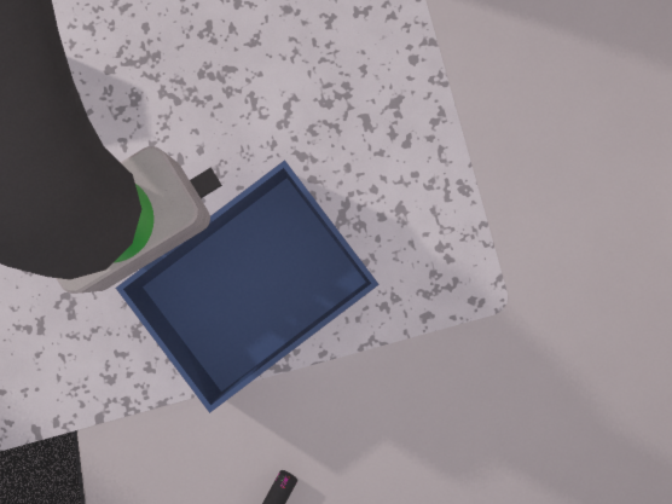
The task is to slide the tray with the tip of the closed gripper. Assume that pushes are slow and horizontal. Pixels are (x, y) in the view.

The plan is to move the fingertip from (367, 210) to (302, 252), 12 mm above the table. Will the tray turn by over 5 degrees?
No
